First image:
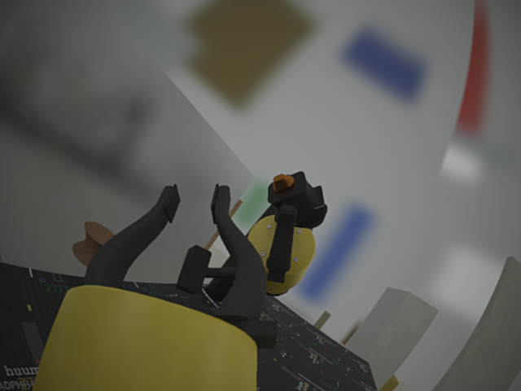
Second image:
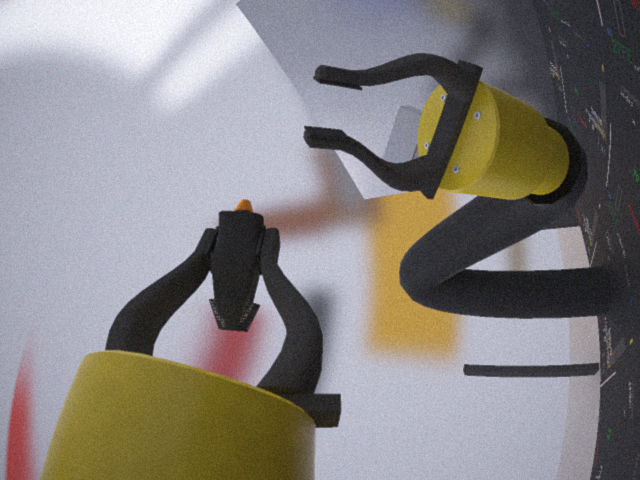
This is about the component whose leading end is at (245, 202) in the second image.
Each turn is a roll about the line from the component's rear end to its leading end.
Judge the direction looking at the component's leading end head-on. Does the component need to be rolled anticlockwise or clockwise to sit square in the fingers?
Clockwise
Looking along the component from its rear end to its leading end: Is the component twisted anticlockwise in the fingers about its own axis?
No
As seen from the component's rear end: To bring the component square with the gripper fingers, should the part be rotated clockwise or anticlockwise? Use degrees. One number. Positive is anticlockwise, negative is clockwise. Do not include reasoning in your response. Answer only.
9
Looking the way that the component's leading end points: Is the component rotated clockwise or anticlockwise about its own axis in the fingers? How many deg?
Clockwise, 9°
